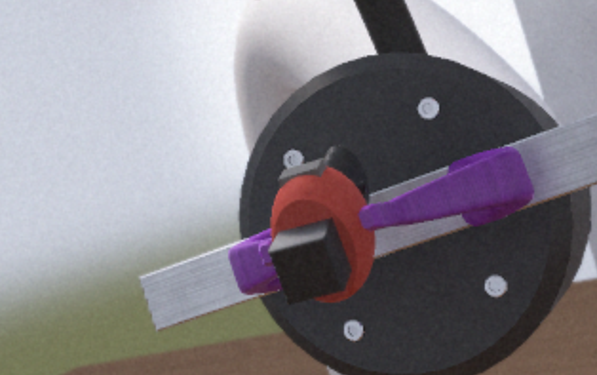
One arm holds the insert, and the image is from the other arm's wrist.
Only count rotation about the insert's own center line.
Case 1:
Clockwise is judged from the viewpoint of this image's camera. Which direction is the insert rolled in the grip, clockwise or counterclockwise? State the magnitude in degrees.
Clockwise, 4 degrees
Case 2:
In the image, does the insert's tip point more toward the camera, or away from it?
Toward
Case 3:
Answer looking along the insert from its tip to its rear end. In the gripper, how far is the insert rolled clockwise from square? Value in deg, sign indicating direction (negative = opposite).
4
